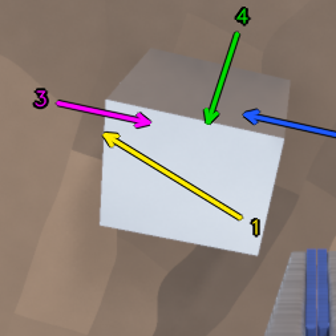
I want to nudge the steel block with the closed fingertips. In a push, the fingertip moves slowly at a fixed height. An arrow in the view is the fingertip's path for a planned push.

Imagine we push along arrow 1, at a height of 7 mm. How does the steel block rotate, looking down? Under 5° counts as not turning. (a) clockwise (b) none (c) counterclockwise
a
